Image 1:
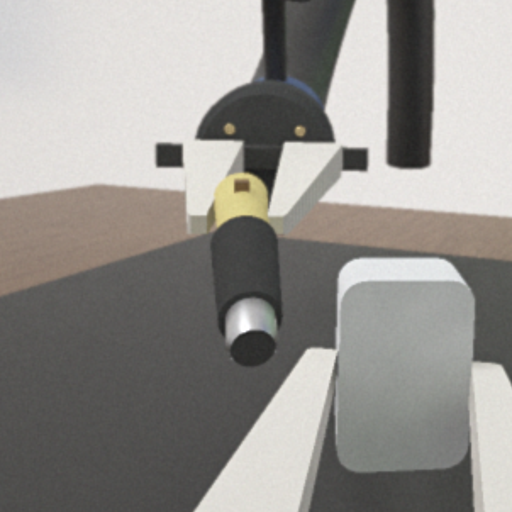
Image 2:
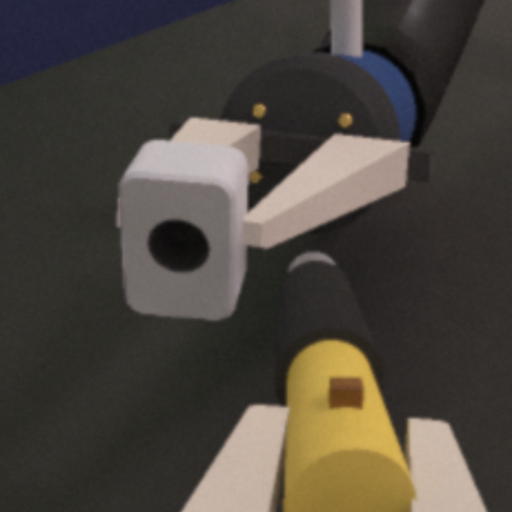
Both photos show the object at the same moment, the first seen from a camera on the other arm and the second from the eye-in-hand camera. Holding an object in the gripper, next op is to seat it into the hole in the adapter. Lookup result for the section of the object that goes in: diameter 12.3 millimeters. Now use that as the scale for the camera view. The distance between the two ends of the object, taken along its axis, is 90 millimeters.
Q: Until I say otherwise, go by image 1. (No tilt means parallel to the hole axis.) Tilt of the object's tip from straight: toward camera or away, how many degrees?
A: Away, 14°
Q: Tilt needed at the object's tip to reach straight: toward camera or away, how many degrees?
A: Toward, 14°
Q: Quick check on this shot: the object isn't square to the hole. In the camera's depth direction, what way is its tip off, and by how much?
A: Away from the camera, 14°
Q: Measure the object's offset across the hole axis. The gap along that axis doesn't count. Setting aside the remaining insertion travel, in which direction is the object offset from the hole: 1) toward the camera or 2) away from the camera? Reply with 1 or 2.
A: 2
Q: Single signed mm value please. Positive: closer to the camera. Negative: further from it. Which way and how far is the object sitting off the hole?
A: -1.8
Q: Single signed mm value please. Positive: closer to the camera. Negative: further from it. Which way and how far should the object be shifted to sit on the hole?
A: 1.8
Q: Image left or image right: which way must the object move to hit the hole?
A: Image right
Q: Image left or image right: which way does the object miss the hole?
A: Image left
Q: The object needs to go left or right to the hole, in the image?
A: Right
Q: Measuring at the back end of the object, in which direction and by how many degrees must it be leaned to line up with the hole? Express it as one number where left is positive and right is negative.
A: -8°
